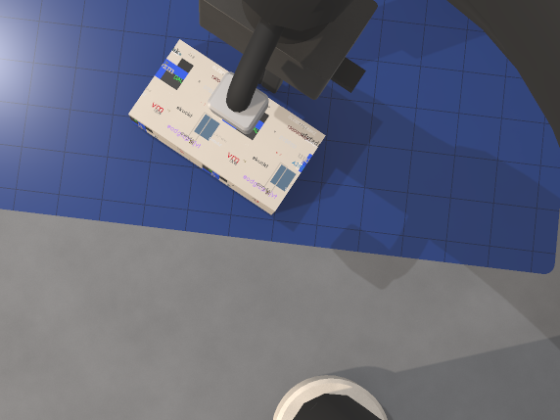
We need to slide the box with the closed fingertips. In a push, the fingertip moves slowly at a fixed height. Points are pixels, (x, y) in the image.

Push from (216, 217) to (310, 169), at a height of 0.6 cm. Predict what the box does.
It slides, and turns counterclockwise by about 35° (seen from above).
